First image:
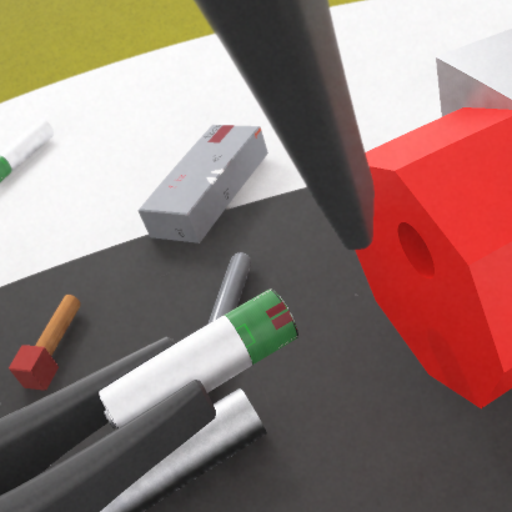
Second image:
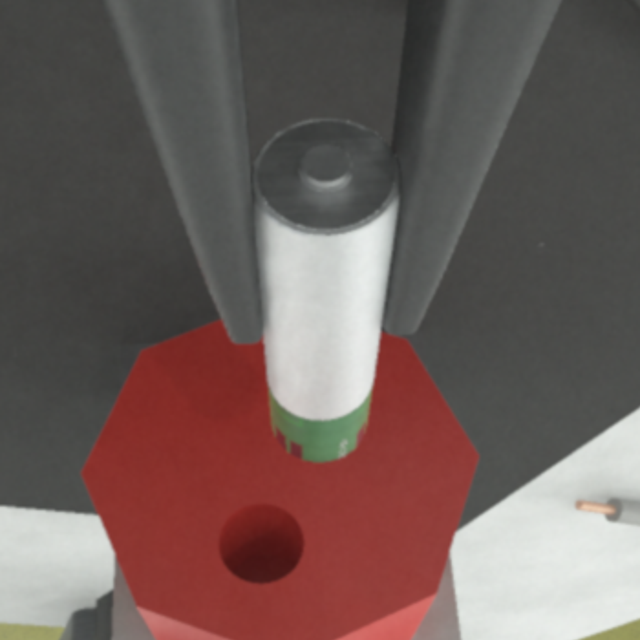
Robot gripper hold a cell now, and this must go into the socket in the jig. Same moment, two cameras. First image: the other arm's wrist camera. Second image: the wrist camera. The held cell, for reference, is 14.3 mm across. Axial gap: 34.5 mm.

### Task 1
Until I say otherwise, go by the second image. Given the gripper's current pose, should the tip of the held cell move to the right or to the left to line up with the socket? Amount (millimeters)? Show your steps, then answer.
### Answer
Tip at [319, 420], socket at [261, 543]
Gap along the axis ≈ 34.5 mm
Pushed straight in, it lands at [312, 509]
Its miss has a component of 51.1 px to the right
Scale that way ≈ 5.33 px/mm
Offset = 51.1 / 5.33 = 9.6 mm
Answer: Left, 9.6 mm

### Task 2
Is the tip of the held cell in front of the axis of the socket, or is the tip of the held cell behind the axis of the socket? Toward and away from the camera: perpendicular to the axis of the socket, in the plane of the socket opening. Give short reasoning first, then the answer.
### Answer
The second image: tip at [319, 420], socket at [261, 543]
The first image: tip at [284, 313], socket at [415, 250]
Let g be the gap along the axis, d the offset away from the second image's camera, and s the offset to the right in the second image
s ≈ 9.6 mm
In the second image it looks 17.7 mm out along the axis: 0.35 g + 0.93 d - 0.08 s = 17.7
In the first image it looks 36.3 mm out along the axis: 0.93 g + 0.27 d + 0.24 s = 36.3
Solving: g = 34.6 mm, d = 6.8 mm
Answer: Behind

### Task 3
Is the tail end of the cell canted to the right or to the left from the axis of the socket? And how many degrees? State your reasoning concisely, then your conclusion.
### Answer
Tip at [319, 420]
50 mm back along its center line: [325, 173]
If it were straight, that would be at [338, 161]
The difference has a component of 12.6 px to the left
At about 10.6 px/mm, that's 12.6 / 10.6 = 1.2 mm
Its tail end leans asin(1.2 / 50) = 1° that way, so its tip points to the right
Answer: Left, 1°

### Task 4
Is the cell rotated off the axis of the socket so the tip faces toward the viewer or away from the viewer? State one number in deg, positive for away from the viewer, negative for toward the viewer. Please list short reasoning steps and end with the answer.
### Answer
If it were straight, the cell would be seen about 29° from end-on
It's seen about 27° from end-on
Its tail end leans 29 - 27 = 2° toward the viewer, so its tip points away from the viewer
Answer: +2
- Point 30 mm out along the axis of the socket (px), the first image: [312, 308]
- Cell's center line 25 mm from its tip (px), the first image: [198, 363]
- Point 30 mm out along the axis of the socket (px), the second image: [255, 473]
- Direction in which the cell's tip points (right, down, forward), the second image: [0.03, 0.34, 0.94]
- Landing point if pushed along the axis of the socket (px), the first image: [397, 249]
